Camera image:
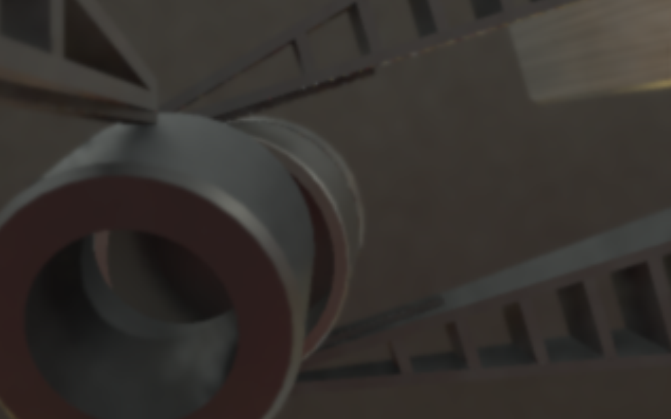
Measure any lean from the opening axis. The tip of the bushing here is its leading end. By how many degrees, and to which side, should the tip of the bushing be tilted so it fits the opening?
4.1° to the right

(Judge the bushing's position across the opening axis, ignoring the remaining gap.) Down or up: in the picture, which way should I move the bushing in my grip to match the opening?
down

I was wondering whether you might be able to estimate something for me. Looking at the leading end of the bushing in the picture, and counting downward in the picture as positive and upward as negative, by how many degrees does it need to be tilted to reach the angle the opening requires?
+8.8°

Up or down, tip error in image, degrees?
Up 8.8°

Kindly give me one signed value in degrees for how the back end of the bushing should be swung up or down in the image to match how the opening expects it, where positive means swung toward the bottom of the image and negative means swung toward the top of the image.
-8.8°
